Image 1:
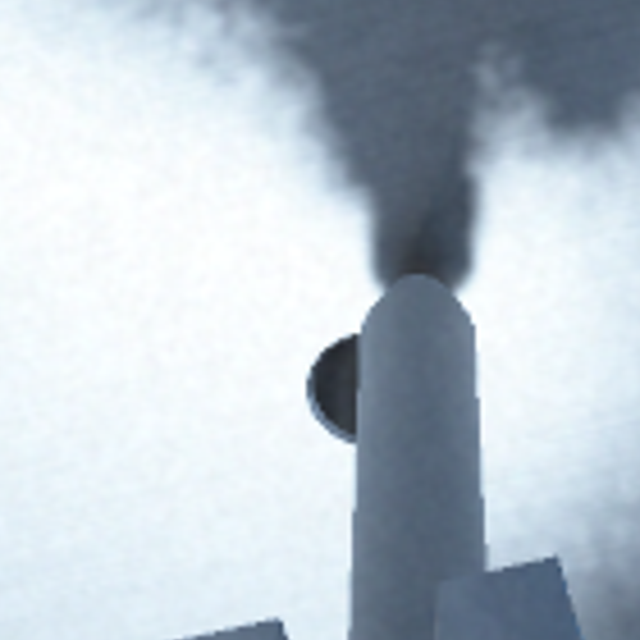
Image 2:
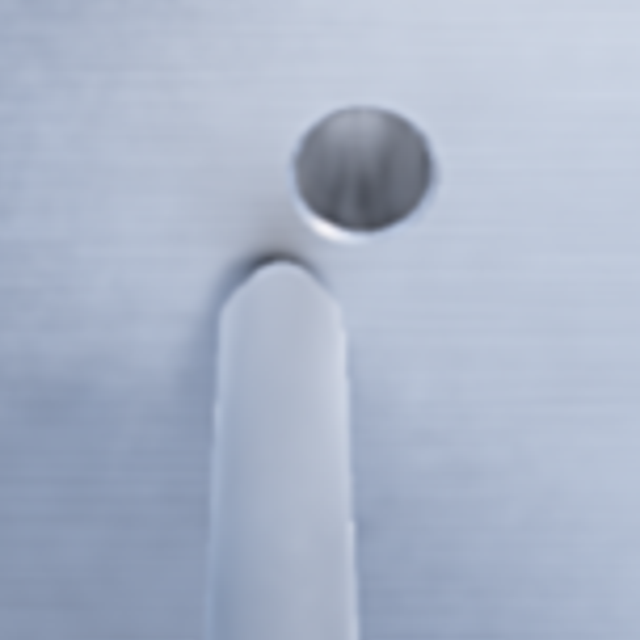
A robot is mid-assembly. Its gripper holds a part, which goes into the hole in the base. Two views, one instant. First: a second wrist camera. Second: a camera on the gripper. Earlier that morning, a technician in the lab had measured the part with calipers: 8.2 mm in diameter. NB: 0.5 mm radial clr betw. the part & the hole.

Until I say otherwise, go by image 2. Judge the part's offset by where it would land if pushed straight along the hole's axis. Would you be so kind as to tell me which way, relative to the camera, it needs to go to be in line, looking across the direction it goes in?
Toward the camera
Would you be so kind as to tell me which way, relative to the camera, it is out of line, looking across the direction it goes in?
Away from the camera
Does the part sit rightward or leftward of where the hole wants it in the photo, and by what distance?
Leftward, 5.7 mm
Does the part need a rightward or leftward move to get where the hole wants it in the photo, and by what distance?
Rightward, 5.7 mm
